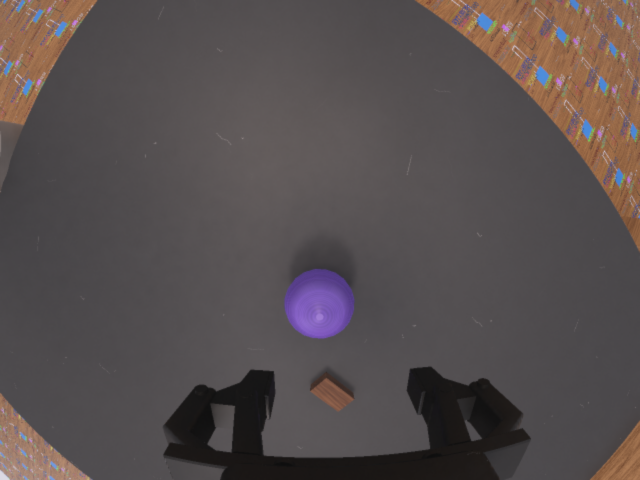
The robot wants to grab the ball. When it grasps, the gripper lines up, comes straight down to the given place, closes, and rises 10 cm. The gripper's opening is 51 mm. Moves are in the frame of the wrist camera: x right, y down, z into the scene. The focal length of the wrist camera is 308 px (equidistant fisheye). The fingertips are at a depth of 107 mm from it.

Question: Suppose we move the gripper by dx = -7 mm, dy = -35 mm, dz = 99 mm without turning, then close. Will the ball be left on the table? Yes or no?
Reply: Yes

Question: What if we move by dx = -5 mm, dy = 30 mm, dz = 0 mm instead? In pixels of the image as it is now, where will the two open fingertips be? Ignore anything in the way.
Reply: (266, 442) and (389, 441)

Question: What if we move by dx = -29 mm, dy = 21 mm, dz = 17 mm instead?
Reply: (220, 401) and (331, 407)

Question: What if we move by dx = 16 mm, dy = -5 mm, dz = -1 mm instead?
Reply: (318, 372) and (449, 364)

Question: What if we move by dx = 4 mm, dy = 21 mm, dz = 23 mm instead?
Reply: (292, 399) and (400, 397)
